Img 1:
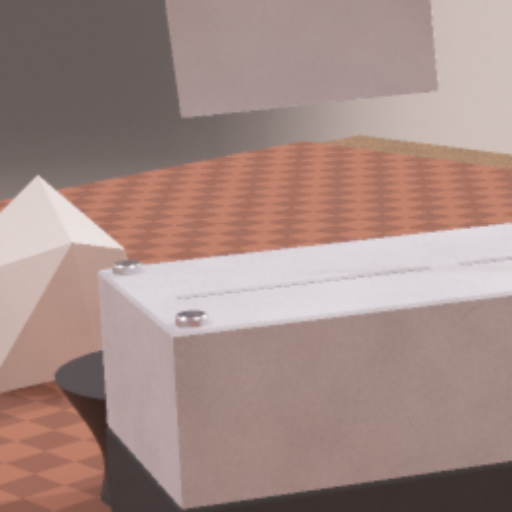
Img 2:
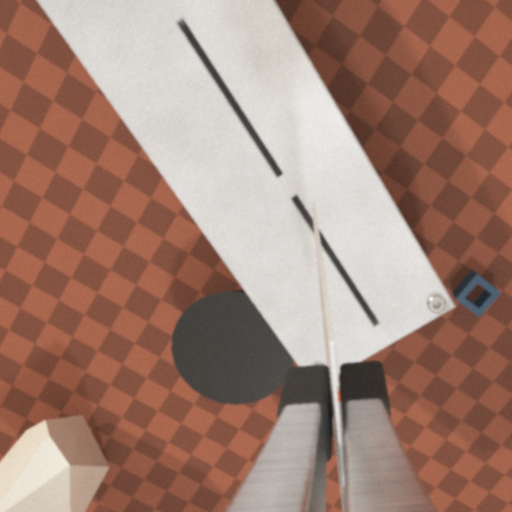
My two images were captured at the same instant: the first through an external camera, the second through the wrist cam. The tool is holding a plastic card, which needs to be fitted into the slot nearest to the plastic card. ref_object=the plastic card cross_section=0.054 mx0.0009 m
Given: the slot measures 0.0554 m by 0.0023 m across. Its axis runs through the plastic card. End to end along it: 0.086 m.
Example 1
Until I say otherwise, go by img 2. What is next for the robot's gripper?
Tilt the plastic card's rear end 3° left and 4° up in the image, pivoting on its tip. Twist it 28° counterclockwise, as seen from its rear end. Shift the plastic card 6 mm right and 1 mm down in the image. Then guide it straight in.
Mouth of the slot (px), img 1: (304, 282)
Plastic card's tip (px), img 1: (308, 104)
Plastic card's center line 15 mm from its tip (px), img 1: (299, 31)
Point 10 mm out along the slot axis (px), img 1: (302, 235)
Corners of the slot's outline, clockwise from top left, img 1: (177, 296), (423, 266), (427, 269), (180, 298)
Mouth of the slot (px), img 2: (337, 264)
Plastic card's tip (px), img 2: (321, 293)
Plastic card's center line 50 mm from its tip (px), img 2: (331, 378)
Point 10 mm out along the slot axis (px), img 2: (338, 271)
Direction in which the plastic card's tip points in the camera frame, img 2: [-0.07, -0.40, 0.91]
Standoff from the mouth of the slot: 36 mm
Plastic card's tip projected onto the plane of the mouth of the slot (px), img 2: (321, 262)
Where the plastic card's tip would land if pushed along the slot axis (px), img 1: (313, 276)
